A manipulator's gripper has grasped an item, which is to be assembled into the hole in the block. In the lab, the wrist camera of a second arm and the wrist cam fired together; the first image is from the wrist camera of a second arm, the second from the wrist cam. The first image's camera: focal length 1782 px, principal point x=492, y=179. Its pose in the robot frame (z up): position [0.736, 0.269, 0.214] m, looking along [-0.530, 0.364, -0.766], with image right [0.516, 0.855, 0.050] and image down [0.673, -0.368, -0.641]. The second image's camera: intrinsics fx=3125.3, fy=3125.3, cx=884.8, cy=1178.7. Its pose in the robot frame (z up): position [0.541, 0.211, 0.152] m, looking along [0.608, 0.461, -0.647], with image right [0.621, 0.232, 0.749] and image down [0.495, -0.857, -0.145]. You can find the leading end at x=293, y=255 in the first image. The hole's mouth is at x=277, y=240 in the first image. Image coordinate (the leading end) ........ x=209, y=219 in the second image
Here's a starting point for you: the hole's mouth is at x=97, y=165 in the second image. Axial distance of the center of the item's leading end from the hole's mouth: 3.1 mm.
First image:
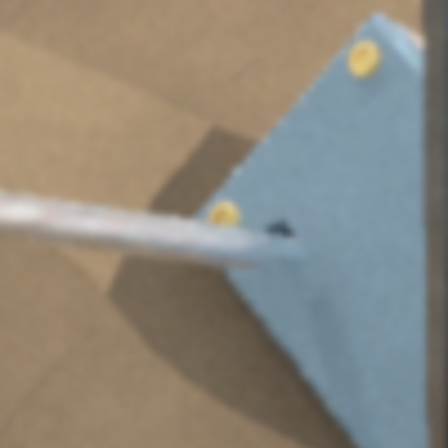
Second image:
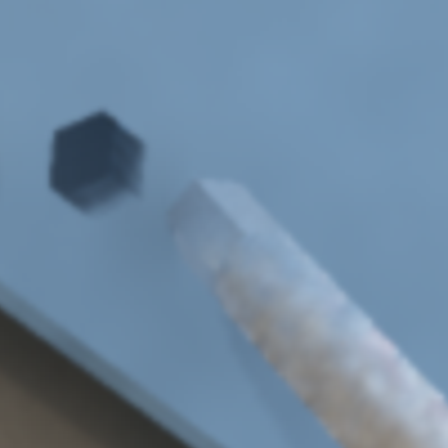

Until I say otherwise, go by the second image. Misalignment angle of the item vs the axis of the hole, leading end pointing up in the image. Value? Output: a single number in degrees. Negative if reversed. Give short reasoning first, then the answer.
Leading end at x=209, y=219
30 mm back along its center line: x=389, y=419
If it were straight, that would be at x=395, y=349
The difference has a component of 70.3 px down in the image
At about 19.94 px/mm, that's 70.3 / 19.94 = 3.5 mm
Its rear end leans asin(3.5 / 30) = 7° that way, so its leading end points up in the image
Answer: 7

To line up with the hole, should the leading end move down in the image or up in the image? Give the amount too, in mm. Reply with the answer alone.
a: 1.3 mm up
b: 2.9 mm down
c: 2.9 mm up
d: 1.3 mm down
c

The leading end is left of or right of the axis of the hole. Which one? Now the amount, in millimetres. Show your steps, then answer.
Leading end at x=209, y=219, hole at x=97, y=165
Gap along the axis ≈ 3.1 mm
Pushed straight in, it lands at x=192, y=207
Its miss has a component of 89.7 px right
Scale that way ≈ 17.25 px/mm
Offset = 89.7 / 17.25 = 5.2 mm
Answer: right, 5.2 mm

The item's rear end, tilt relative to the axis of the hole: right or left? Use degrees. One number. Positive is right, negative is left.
-1
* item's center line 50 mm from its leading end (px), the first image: x=37, y=220
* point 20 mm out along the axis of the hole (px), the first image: x=191, y=209
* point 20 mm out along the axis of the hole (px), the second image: x=206, y=243
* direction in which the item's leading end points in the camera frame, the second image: [-0.45, -0.55, 0.70]
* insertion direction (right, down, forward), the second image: [-0.47, -0.45, 0.76]
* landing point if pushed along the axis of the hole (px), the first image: x=305, y=260
